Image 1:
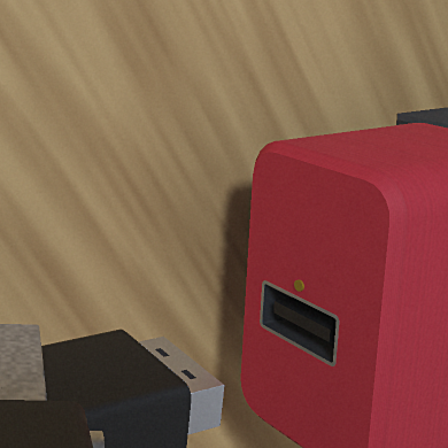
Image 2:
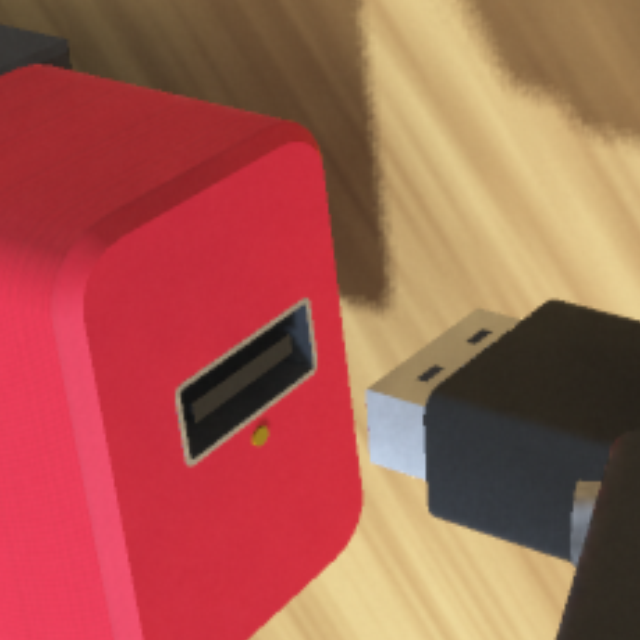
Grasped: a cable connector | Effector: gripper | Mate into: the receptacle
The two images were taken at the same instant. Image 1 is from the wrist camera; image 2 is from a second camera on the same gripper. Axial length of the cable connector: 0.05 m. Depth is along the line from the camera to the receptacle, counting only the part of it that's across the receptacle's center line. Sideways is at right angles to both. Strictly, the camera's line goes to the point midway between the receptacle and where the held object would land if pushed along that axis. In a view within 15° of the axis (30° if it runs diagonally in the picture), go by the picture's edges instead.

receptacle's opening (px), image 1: (297, 321)
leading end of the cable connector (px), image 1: (191, 379)
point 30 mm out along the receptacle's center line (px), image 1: (156, 355)
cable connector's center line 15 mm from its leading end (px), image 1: (115, 397)
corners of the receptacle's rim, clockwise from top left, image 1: (264, 283), (336, 319), (332, 363), (262, 324)
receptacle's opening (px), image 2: (250, 379)
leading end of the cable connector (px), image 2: (424, 381)
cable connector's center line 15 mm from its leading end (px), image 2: (558, 420)
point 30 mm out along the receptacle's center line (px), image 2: (492, 456)
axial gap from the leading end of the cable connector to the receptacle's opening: 22.5 mm
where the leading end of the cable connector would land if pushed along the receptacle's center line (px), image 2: (244, 326)
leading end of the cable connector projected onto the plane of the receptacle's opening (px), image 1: (294, 352)

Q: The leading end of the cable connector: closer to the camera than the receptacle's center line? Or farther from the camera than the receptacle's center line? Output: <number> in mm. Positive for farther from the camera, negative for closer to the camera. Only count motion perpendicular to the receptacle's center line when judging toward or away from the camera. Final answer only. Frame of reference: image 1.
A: +3.4

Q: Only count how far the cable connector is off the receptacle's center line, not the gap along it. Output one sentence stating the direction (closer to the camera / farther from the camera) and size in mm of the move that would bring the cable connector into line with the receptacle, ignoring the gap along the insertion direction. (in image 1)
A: Move it 3.4 mm closer to the camera.

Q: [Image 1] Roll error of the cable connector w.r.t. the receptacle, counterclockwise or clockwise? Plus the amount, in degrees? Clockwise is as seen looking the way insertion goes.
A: 4° clockwise

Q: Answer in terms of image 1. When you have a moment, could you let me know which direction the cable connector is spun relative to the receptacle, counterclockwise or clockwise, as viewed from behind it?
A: Clockwise
